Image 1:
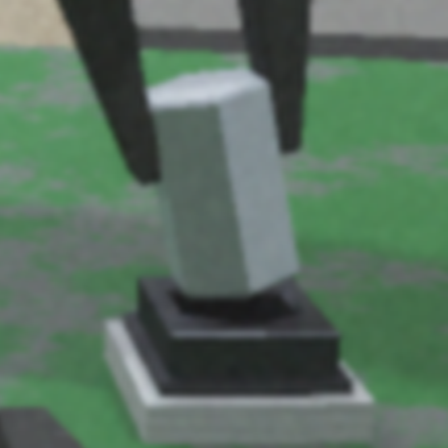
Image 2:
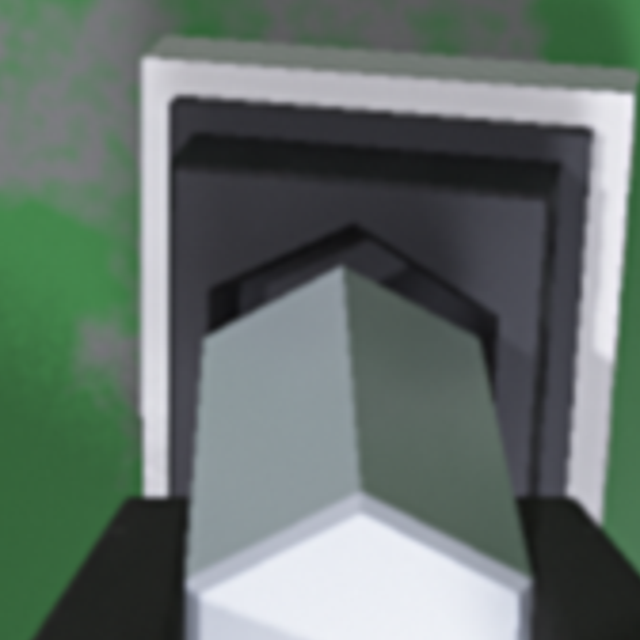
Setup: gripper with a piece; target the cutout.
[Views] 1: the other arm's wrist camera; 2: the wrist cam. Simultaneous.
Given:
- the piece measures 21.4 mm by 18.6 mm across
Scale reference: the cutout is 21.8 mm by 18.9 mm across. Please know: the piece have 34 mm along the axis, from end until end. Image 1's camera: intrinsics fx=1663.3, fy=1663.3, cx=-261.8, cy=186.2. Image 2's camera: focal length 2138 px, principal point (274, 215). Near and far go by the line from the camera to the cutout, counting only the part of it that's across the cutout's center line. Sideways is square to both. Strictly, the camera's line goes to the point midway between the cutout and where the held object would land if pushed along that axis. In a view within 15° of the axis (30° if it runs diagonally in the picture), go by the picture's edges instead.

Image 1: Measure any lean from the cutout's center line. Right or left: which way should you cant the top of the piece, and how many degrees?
Right, 12 degrees
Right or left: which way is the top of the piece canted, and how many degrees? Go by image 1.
Left, 12 degrees
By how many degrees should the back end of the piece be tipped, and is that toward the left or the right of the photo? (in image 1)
12°, toward the right.
